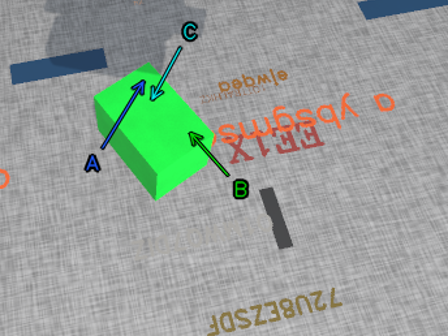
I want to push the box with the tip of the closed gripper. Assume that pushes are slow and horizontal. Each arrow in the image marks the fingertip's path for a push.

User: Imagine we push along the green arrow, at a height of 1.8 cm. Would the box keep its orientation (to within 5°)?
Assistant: No.
